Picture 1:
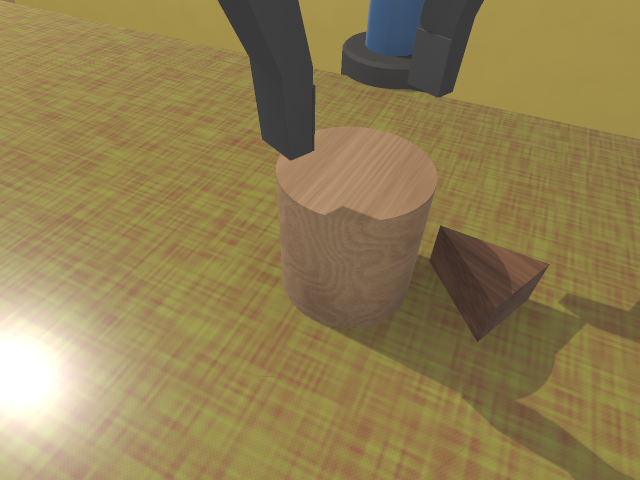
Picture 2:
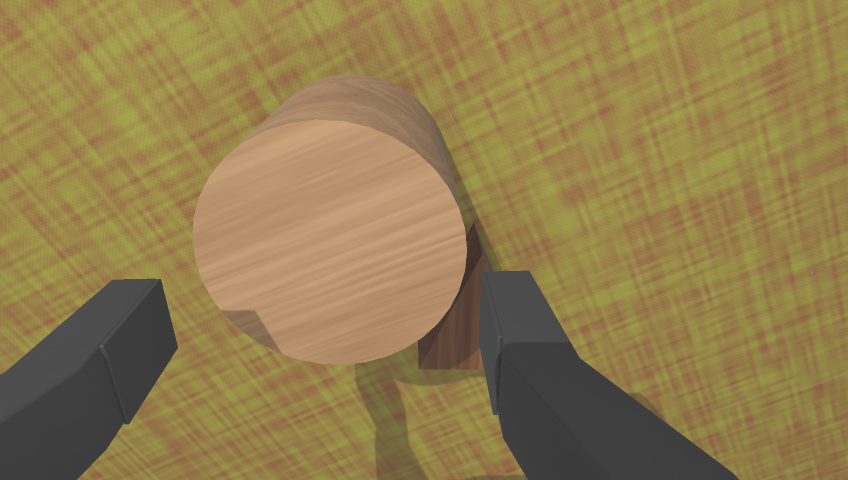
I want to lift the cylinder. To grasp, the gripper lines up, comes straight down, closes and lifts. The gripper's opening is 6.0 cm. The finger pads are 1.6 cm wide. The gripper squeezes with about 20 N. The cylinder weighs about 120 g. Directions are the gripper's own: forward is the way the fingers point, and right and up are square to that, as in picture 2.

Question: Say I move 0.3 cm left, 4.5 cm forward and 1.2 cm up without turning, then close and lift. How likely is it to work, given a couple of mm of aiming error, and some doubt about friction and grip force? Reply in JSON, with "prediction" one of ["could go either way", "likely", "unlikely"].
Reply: {"prediction": "unlikely"}
